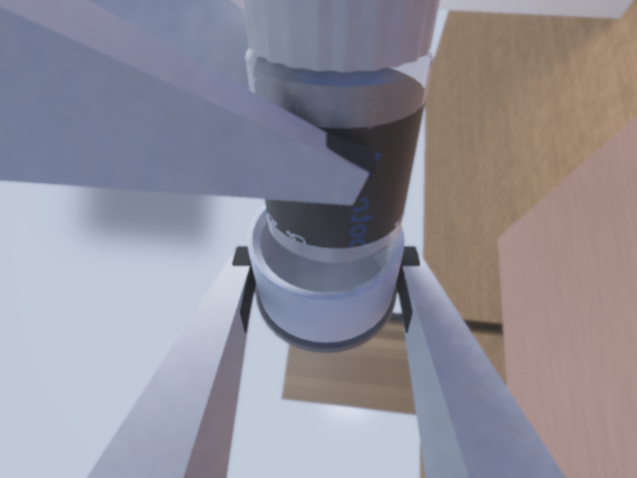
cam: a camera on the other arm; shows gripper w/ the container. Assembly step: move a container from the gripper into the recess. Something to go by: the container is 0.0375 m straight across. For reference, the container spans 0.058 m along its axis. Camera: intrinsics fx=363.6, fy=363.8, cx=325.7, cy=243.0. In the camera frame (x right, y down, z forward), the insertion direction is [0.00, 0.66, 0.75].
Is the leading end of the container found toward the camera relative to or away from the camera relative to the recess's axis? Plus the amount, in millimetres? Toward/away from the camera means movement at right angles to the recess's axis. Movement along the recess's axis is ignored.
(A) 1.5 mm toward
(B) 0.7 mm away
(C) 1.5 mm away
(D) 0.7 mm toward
C

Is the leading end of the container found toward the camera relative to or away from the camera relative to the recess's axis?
away
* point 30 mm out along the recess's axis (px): (325, 142)
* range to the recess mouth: 10.6 cm
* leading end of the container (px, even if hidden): (334, 220)
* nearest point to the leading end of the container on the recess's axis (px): (326, 223)
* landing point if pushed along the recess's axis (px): (334, 228)

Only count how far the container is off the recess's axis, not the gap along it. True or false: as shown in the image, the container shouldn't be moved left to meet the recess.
False

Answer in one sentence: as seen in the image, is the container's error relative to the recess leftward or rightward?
Its error is rightward.

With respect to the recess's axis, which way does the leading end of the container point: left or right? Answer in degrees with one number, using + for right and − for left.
0

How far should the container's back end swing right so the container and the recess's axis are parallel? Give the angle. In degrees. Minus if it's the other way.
0
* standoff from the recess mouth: 3.6 mm
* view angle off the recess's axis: 43°
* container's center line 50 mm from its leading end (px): (340, 18)
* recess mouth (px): (326, 232)

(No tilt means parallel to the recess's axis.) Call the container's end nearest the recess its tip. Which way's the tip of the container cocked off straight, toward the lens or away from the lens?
Toward
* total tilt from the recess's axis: 5°
